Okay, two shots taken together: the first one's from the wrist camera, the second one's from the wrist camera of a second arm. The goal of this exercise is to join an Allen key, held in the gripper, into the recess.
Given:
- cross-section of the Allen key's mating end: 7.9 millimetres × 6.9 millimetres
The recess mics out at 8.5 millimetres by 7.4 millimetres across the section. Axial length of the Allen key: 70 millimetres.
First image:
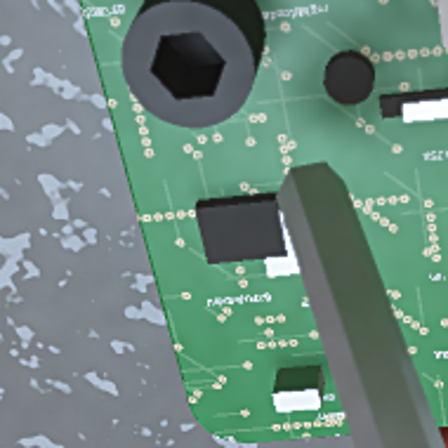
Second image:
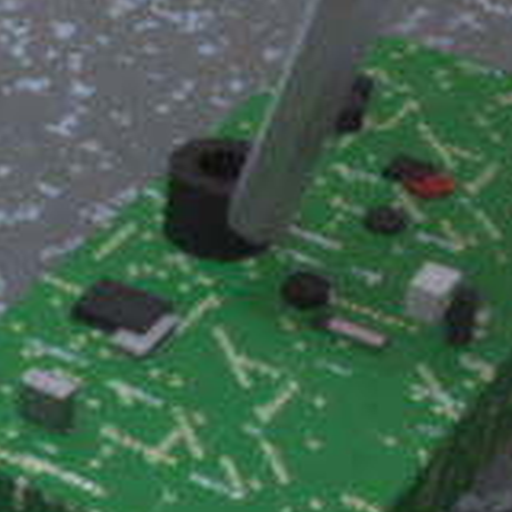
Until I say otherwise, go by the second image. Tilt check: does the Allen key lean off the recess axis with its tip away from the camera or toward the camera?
away

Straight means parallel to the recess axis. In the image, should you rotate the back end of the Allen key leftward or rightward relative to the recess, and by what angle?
Leftward, 9.4°

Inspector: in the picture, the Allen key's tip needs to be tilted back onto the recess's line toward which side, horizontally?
Right

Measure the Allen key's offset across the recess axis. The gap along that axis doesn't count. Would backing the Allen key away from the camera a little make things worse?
No

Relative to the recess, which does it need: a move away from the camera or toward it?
away

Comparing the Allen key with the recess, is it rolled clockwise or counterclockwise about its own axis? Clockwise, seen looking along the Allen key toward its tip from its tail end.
clockwise

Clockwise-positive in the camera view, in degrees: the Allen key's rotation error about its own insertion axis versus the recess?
3.1°

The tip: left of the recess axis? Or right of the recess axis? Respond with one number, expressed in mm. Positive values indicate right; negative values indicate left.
4.7

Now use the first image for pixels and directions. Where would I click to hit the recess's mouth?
(187, 66)

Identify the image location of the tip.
(309, 187)

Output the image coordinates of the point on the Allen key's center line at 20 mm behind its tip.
(349, 300)

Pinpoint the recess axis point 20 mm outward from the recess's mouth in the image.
(153, 145)

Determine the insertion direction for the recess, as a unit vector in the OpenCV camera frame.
[0.04, -0.58, 0.81]

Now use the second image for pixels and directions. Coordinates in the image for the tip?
(256, 222)

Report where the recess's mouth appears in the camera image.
(225, 165)

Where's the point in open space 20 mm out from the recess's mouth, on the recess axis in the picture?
(241, 30)

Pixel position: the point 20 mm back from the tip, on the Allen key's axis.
(300, 115)

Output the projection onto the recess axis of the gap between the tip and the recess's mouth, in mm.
3.0

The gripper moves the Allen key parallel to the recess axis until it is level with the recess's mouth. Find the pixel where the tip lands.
(253, 242)

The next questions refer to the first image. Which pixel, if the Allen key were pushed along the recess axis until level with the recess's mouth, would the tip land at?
(312, 175)
